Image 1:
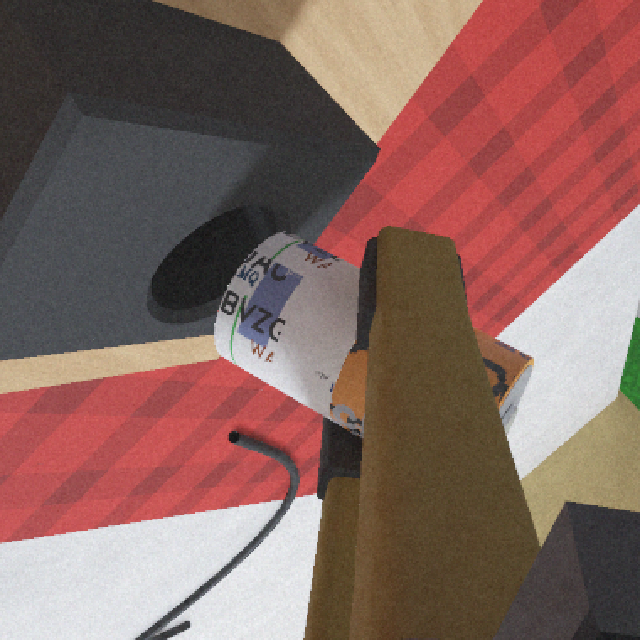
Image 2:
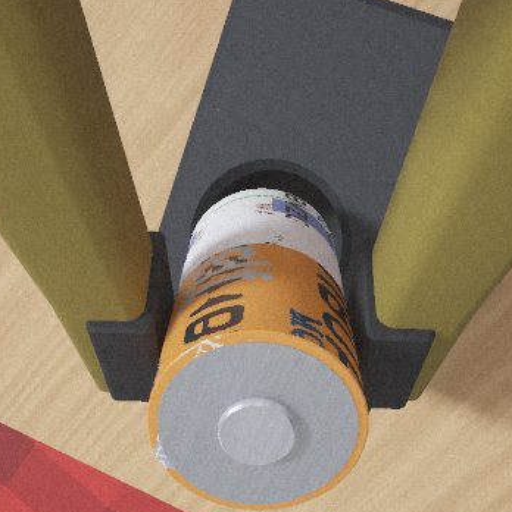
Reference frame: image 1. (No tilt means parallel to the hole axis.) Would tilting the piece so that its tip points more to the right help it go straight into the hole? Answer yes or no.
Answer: yes

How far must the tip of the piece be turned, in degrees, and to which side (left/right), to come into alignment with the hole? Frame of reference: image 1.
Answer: 21 degrees, right

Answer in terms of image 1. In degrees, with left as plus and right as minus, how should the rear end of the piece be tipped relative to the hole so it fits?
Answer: +21°

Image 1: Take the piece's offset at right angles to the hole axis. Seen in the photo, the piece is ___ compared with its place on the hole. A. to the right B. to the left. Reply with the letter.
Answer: A

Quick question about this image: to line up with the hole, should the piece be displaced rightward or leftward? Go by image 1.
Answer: It should be displaced leftward.
